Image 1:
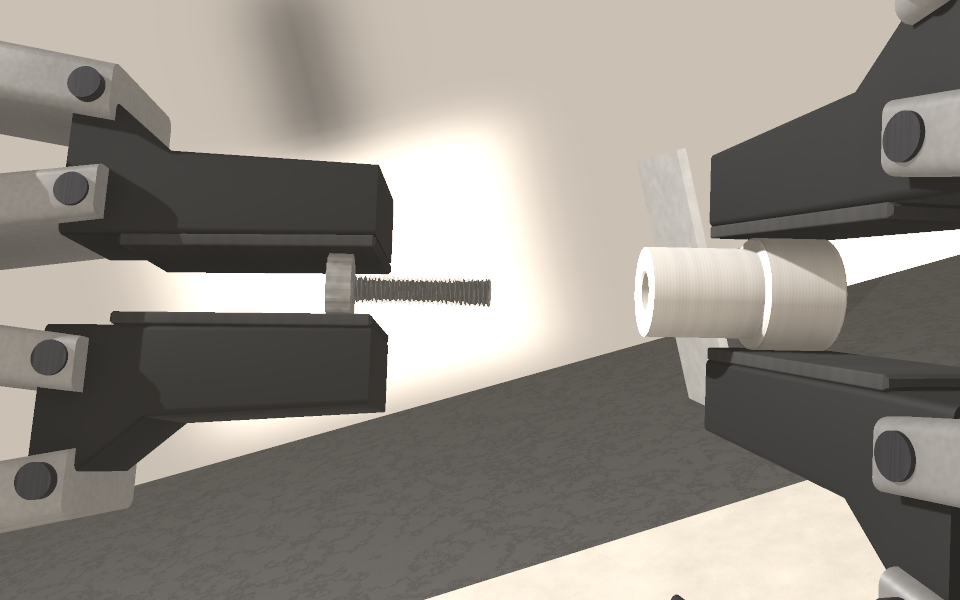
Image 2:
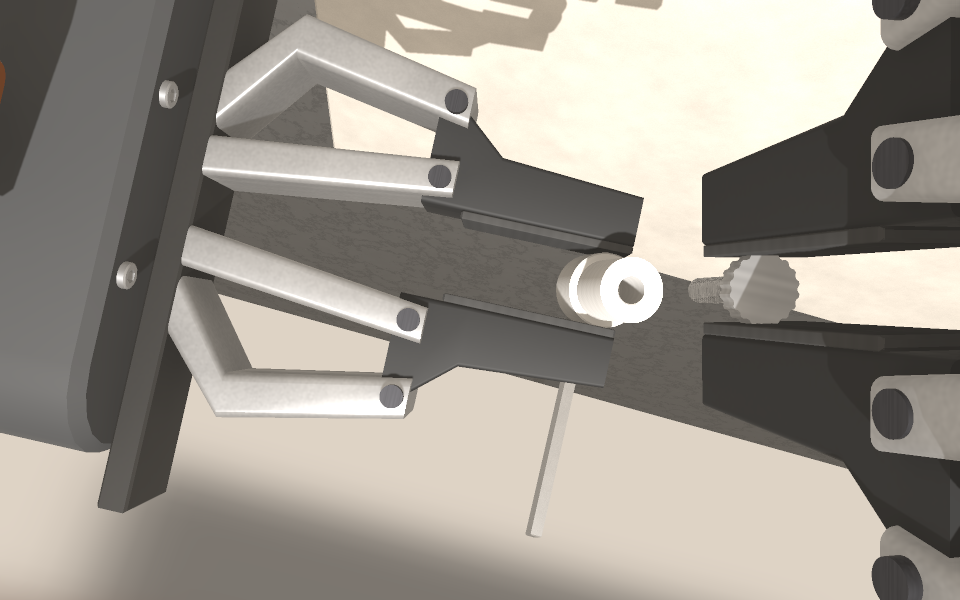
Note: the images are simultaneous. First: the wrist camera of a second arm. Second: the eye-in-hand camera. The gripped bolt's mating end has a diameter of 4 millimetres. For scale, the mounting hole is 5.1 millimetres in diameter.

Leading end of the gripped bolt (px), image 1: [489, 293]
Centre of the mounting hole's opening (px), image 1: [644, 291]
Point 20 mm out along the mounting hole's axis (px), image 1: [495, 288]
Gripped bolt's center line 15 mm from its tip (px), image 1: [380, 289]
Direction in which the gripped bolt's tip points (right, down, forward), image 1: [1.00, 0.03, 0.08]
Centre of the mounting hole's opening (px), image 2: [631, 290]
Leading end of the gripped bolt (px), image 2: [699, 290]
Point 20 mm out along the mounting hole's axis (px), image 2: [678, 289]
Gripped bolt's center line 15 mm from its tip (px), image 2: [741, 289]
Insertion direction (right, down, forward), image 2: [-0.18, -0.01, 0.98]
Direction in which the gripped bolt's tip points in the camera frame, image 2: [-0.11, -0.01, 0.99]
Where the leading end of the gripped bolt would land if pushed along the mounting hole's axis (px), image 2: [648, 290]
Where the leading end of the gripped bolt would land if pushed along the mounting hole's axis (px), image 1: [639, 295]
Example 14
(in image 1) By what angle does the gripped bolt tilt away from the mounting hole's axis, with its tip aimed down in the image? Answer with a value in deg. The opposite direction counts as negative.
1
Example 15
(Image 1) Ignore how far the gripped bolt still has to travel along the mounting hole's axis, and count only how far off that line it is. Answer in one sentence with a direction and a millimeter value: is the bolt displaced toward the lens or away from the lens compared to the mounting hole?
It is displaced 3.1 mm away from the lens.
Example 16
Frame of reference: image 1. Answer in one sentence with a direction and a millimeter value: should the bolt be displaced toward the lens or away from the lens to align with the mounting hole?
It should be displaced 3.1 mm toward the lens.
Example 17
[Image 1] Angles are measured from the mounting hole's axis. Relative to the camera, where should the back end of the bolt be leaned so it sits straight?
Away from the camera
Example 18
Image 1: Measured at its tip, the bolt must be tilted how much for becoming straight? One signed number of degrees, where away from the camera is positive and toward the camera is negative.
-4°
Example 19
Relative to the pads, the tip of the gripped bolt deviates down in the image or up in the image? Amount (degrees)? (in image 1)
0 degrees
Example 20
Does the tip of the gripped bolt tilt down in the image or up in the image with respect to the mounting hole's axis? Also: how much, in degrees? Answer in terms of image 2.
0 degrees
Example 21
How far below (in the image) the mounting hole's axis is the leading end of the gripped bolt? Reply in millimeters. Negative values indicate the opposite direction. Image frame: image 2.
0.1
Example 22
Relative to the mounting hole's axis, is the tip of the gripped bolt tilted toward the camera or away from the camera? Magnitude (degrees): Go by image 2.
4 degrees away
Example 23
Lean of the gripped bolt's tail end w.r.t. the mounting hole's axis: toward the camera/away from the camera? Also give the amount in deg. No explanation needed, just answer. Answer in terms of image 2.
4 degrees toward
